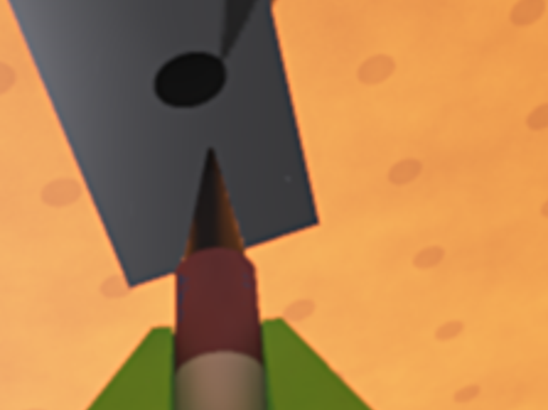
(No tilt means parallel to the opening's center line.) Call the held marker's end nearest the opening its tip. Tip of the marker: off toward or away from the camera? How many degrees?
Away, 2°
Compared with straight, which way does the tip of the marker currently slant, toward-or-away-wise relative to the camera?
Away from the camera
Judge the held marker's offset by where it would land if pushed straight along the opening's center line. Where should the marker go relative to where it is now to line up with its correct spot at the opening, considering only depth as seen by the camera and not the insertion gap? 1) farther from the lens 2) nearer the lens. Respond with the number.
2
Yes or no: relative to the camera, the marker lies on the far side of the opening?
Yes
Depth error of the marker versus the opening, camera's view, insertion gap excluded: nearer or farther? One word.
farther
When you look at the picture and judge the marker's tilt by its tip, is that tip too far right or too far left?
The tip is too far right.
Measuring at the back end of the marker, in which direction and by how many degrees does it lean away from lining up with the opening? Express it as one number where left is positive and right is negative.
+10°
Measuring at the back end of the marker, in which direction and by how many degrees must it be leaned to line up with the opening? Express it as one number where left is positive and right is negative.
-10°
